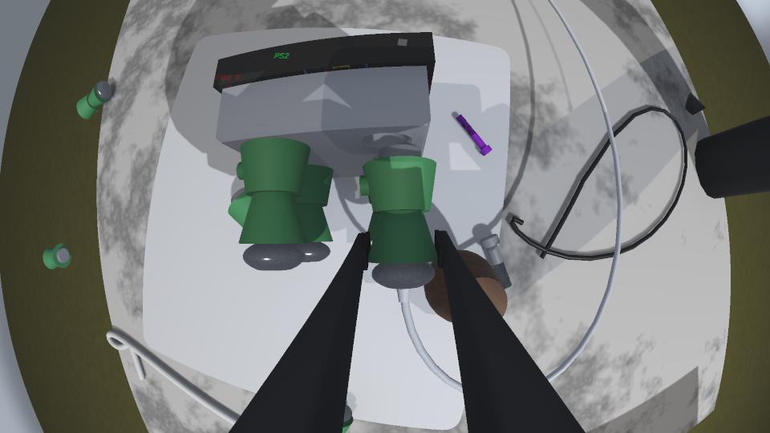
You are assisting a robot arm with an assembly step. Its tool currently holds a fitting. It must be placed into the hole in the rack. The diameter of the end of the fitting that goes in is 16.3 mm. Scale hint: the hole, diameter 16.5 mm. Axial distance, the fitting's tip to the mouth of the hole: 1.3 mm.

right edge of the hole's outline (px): (409, 140)
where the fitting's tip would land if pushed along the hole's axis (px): (399, 147)
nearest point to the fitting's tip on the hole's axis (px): (386, 144)
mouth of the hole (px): (386, 141)
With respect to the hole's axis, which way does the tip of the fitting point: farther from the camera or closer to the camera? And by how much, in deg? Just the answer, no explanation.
0°
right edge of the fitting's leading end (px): (419, 149)
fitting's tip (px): (399, 150)
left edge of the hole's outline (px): (363, 142)
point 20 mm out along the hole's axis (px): (387, 196)
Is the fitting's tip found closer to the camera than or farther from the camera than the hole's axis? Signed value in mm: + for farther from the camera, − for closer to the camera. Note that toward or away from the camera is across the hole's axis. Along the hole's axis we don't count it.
7.7
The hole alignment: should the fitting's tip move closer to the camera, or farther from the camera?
closer
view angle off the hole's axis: 72°
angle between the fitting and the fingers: 62°
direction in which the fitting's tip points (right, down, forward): [-0.02, -1.00, 0.07]
